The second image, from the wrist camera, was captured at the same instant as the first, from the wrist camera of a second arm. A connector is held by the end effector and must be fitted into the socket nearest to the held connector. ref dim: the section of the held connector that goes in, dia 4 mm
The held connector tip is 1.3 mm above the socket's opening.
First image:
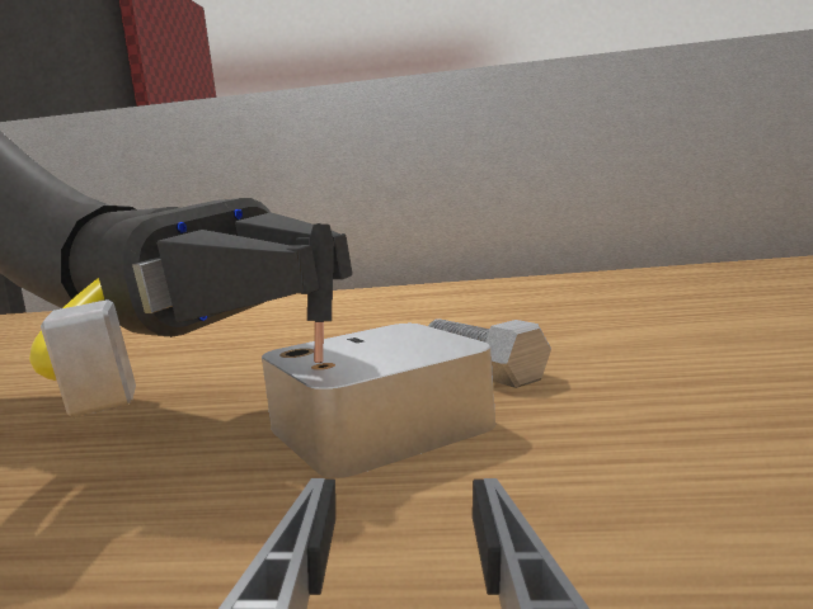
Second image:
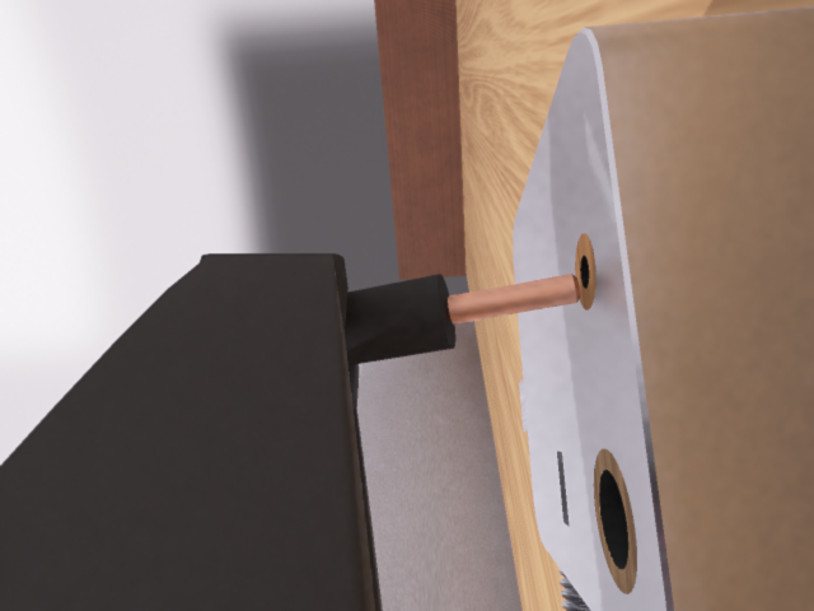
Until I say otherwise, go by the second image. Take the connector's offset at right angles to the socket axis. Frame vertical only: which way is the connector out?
Toward the bottom
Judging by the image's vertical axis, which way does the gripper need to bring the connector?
Up
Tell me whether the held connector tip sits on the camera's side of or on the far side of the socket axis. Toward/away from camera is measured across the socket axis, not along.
Camera's side
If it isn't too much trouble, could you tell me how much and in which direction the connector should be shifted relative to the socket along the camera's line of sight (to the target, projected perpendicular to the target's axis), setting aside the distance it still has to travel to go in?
1.6 mm away from the camera
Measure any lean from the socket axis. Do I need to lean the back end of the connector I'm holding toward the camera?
Yes.
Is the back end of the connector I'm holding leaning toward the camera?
No.
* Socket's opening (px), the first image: (323, 366)
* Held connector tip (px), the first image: (318, 362)
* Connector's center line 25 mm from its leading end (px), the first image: (319, 304)
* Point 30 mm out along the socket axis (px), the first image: (314, 297)
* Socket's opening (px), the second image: (585, 271)
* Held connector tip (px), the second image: (578, 287)
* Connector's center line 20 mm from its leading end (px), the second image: (433, 313)
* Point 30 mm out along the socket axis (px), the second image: (366, 284)
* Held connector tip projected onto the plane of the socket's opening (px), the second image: (588, 286)
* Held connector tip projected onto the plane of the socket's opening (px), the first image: (318, 365)
